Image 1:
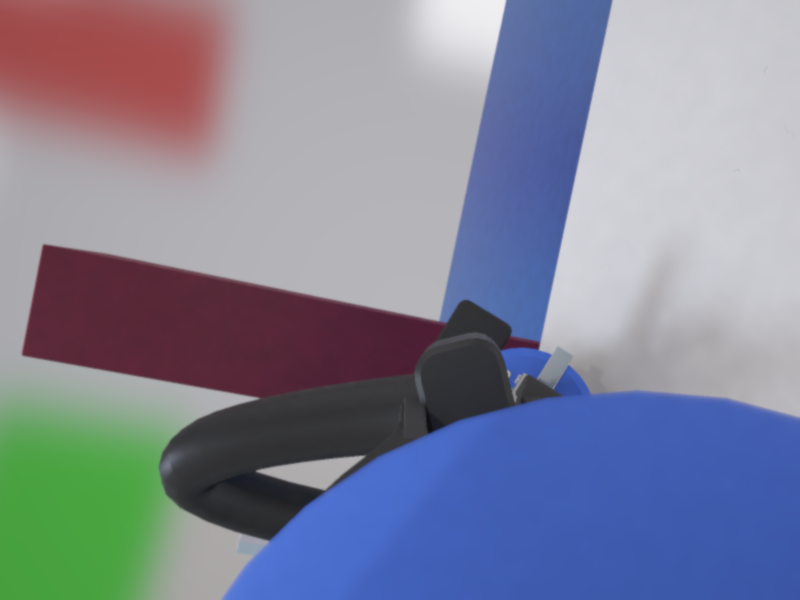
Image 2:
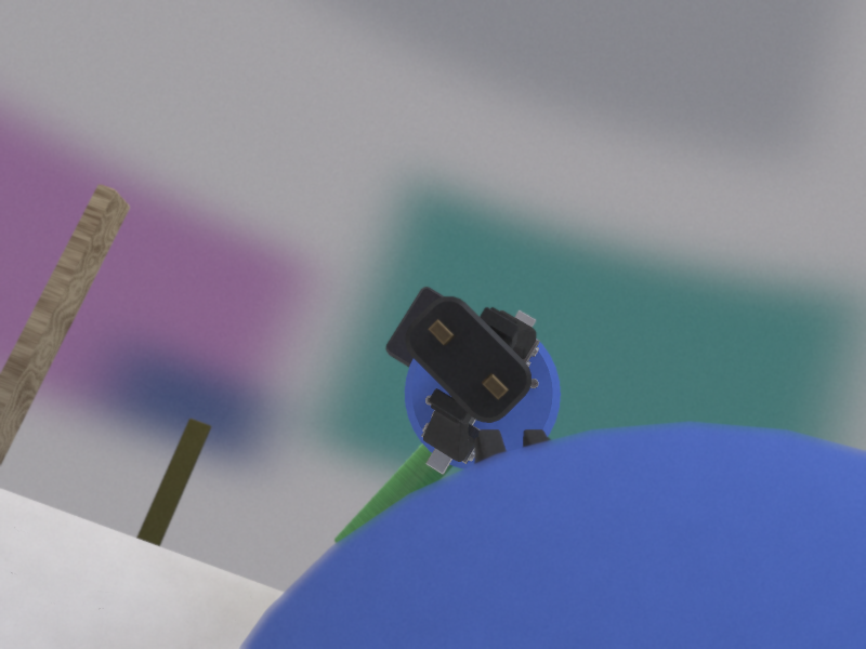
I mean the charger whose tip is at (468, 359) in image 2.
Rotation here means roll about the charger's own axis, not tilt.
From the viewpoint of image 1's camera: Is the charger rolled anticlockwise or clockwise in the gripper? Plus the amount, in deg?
anticlockwise, 14°
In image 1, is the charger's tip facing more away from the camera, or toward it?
away
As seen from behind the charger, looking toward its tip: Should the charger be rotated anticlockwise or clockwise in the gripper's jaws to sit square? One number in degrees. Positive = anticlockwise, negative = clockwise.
-14
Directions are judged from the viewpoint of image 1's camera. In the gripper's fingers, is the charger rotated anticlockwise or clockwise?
anticlockwise
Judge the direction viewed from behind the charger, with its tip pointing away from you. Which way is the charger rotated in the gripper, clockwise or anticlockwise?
anticlockwise
